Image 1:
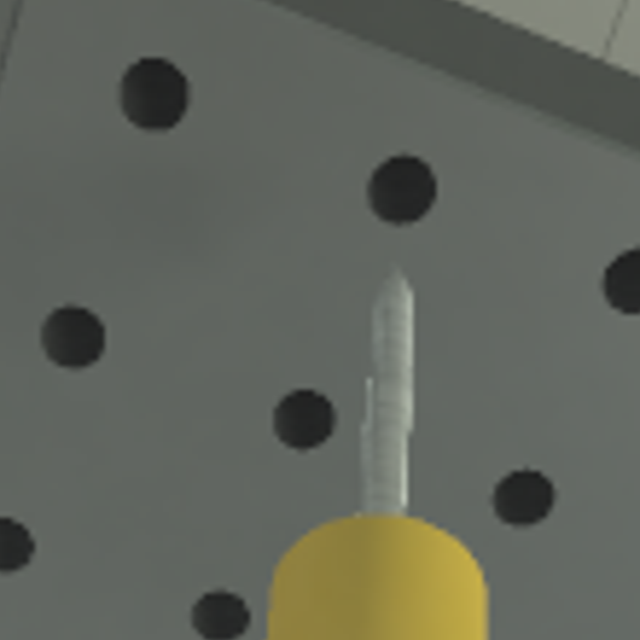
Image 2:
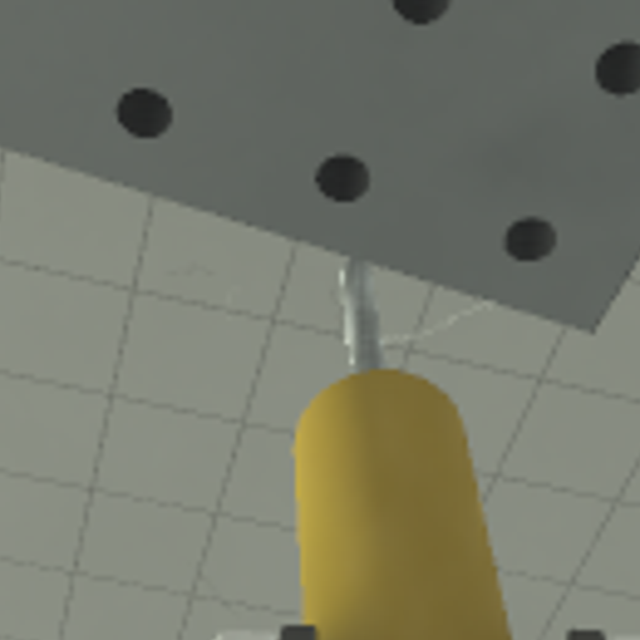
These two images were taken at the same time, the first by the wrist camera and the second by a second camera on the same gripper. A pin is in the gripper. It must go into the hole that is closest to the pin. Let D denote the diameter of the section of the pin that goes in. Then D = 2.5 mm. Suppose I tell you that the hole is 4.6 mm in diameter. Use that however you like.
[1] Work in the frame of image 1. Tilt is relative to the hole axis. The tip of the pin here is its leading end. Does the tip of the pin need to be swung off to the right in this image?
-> No.
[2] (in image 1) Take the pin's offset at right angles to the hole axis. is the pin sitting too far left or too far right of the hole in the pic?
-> too far left
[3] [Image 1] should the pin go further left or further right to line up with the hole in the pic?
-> further right
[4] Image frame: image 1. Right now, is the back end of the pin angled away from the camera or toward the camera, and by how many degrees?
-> Away from the camera, 11.2 degrees
